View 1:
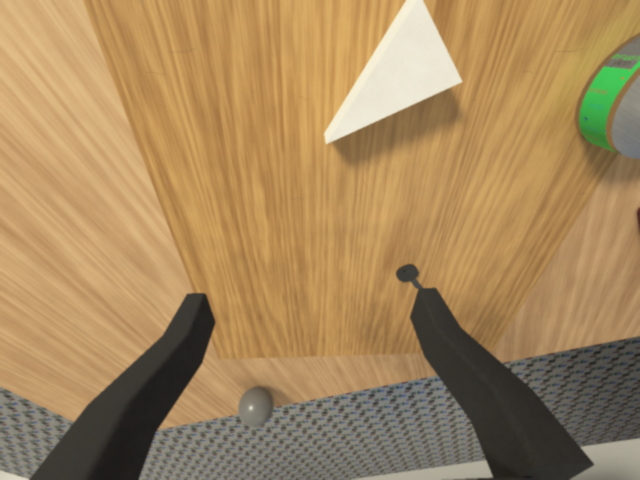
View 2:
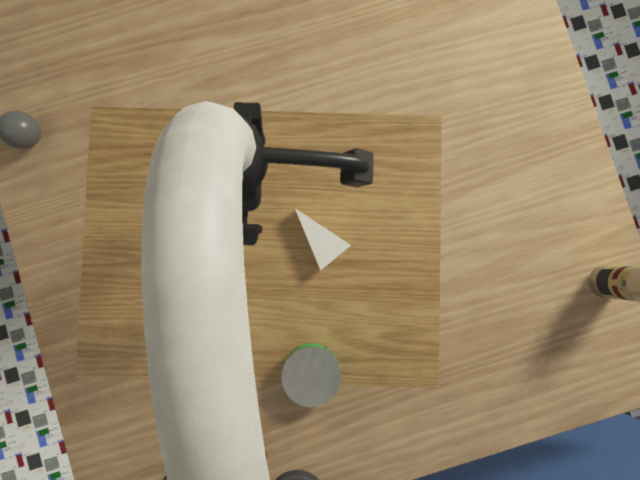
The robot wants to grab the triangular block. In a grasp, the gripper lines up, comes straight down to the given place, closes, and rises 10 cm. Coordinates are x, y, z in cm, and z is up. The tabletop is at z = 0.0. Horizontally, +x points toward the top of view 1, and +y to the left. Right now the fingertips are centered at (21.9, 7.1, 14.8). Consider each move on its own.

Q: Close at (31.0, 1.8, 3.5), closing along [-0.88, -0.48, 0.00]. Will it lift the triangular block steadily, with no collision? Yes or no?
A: No

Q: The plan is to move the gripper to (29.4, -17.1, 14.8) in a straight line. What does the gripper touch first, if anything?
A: Nothing

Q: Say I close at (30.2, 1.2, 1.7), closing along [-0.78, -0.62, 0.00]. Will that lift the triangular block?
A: Yes.

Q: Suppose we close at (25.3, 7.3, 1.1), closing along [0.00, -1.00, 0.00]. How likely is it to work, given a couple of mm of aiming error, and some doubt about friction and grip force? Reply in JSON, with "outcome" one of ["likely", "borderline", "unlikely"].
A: {"outcome": "unlikely"}

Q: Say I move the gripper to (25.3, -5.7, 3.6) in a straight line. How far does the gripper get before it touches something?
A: All the way

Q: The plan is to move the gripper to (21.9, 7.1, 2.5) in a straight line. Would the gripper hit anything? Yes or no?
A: No

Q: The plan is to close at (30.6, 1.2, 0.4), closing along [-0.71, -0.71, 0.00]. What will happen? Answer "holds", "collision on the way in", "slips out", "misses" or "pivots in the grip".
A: holds

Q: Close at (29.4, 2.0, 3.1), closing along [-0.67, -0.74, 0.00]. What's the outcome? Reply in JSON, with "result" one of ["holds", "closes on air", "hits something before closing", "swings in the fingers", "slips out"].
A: {"result": "closes on air"}

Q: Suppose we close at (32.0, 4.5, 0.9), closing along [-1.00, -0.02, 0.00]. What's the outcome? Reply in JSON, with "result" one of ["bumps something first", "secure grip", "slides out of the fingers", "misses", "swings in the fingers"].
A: {"result": "bumps something first"}

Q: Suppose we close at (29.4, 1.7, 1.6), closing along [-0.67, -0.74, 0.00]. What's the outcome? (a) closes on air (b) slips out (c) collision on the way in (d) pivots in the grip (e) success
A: e

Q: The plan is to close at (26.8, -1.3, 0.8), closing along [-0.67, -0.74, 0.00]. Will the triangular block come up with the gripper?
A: No.
